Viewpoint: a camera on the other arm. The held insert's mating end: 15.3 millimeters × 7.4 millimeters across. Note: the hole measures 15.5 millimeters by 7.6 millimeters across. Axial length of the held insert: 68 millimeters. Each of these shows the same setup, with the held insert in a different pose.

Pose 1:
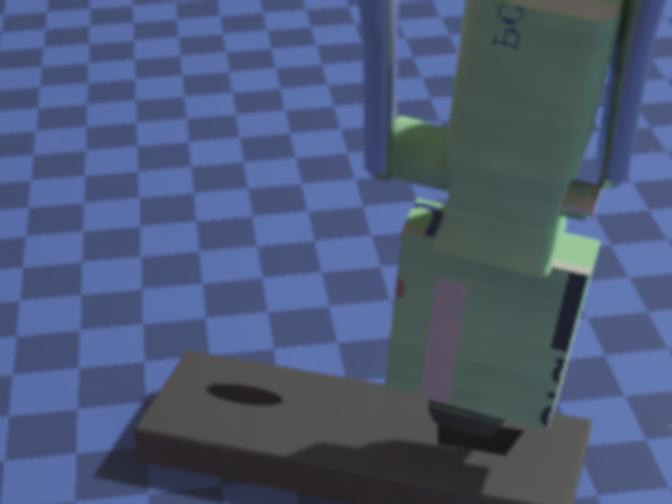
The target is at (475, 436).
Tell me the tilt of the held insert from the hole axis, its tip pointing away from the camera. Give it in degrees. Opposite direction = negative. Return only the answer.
2

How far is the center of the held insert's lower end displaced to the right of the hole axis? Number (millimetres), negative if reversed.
-1.9

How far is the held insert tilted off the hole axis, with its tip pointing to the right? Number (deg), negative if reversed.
-5

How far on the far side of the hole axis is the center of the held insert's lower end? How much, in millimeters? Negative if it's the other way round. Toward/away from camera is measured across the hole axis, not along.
-2.3
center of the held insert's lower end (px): (466, 419)
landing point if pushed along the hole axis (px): (464, 443)
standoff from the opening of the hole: 5.4 mm

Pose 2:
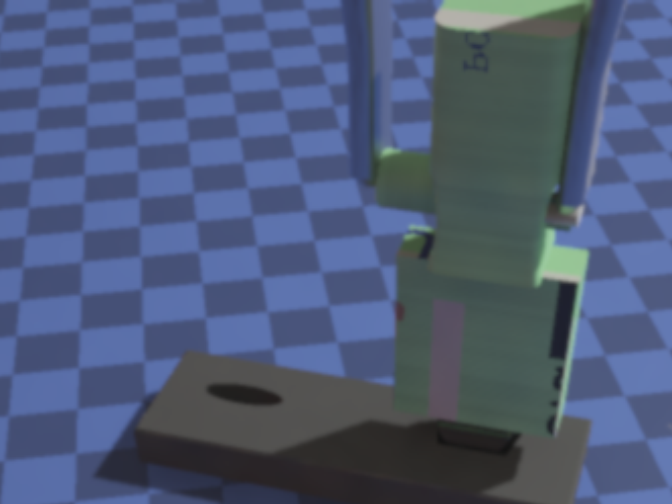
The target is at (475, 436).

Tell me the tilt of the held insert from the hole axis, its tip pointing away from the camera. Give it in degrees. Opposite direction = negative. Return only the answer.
0

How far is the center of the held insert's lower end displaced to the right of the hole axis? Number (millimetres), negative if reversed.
0.0

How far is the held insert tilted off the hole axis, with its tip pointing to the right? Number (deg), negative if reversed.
0

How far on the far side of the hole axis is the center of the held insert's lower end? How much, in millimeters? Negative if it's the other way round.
0.0
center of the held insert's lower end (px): (476, 435)
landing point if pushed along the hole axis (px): (475, 436)
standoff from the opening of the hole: 0.2 mm

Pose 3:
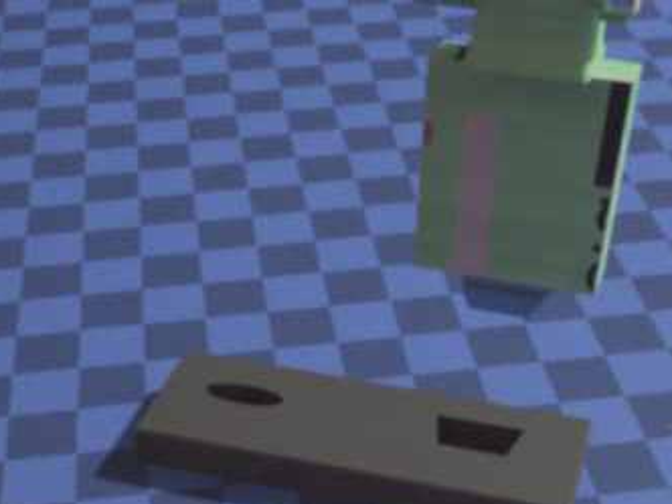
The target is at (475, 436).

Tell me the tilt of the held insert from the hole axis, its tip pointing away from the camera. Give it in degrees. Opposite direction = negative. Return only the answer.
-8

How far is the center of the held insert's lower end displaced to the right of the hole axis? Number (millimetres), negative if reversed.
2.4

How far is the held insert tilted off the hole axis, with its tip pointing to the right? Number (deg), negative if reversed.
-2

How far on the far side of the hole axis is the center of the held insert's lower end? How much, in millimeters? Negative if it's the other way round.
-0.5
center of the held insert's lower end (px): (503, 305)
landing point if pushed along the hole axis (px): (489, 439)
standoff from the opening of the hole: 26.3 mm

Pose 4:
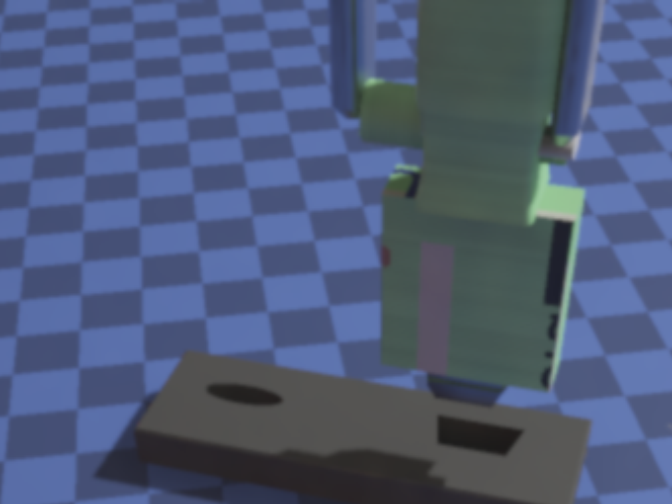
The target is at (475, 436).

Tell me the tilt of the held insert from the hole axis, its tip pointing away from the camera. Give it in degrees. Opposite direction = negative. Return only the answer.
0

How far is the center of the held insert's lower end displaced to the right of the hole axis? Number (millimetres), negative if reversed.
-2.0

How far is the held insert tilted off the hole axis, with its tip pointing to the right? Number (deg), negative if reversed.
0

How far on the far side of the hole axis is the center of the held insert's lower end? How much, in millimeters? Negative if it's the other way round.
-1.9
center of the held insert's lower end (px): (467, 392)
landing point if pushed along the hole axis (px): (463, 442)
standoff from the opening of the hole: 10.6 mm

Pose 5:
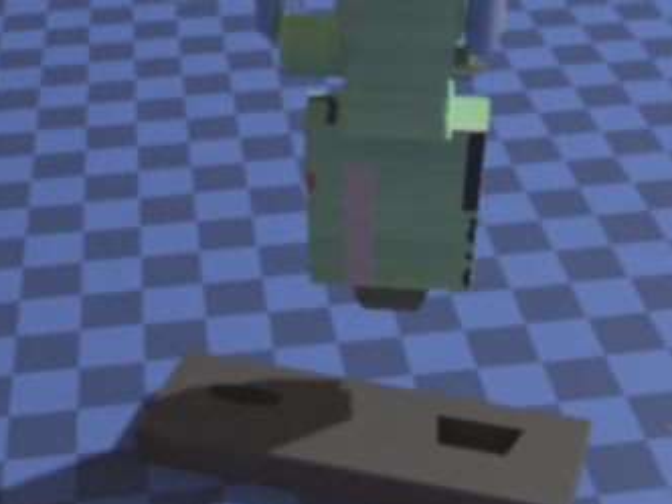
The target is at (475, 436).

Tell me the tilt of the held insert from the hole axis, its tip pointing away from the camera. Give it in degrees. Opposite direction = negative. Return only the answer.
5

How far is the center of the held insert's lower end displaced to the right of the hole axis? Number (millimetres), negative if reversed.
-15.8

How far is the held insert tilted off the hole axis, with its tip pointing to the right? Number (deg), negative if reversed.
-1

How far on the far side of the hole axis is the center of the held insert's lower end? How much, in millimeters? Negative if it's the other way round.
19.4
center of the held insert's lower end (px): (390, 299)
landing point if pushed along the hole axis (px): (389, 363)
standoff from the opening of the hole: 13.5 mm

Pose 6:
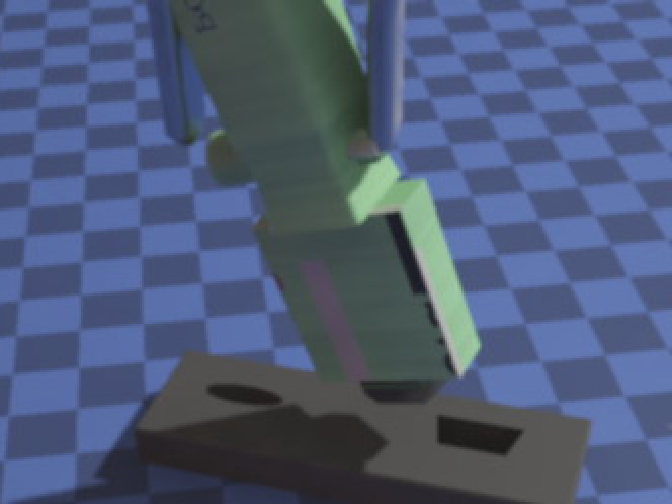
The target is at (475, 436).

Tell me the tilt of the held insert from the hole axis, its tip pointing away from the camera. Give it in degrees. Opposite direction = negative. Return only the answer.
-4

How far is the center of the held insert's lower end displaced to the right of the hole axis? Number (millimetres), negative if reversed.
-11.7

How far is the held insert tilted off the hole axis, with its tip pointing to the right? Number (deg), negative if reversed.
20

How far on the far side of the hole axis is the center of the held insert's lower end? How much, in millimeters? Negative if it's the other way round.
2.4
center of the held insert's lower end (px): (408, 392)
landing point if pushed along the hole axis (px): (407, 423)
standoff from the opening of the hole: 6.6 mm

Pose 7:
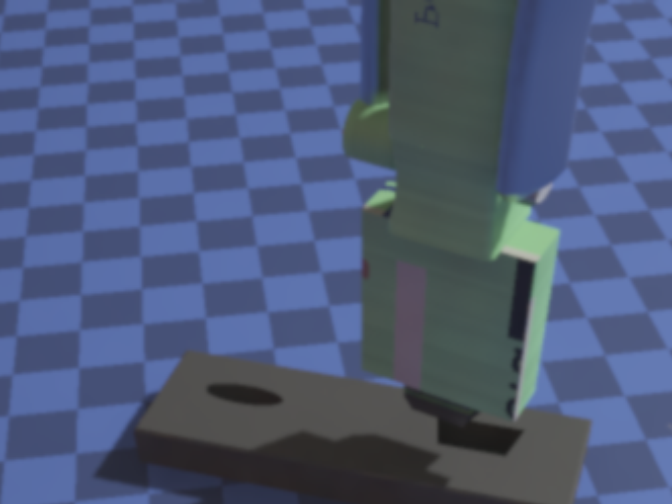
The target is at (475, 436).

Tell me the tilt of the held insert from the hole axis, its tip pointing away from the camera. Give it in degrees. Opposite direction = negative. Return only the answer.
2

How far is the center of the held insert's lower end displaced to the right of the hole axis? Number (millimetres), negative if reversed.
-5.5

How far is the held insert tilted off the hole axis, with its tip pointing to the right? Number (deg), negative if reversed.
-1

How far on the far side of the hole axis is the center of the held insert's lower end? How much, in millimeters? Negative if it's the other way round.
-1.4
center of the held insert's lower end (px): (444, 407)
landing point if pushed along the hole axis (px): (442, 439)
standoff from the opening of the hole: 6.8 mm

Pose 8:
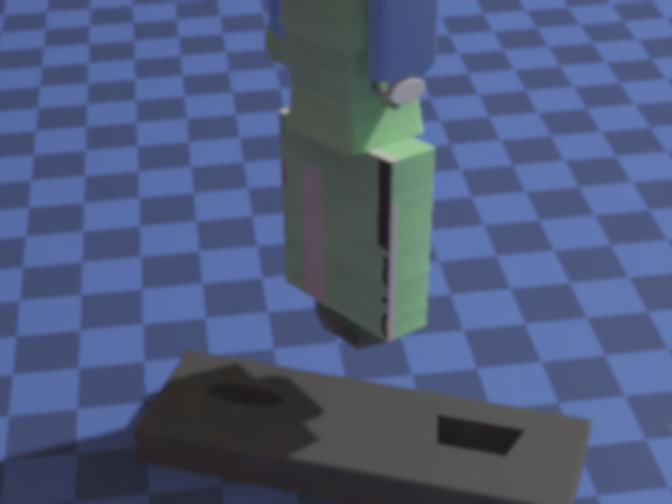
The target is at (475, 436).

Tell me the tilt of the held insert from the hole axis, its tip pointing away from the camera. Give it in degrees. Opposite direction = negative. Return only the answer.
-6

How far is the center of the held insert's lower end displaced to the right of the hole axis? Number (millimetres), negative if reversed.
-21.4

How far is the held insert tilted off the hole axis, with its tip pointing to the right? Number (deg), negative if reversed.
-1

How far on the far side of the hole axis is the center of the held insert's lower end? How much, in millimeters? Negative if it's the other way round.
14.2
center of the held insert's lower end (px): (353, 333)
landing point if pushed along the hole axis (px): (354, 381)
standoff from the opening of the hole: 10.1 mm
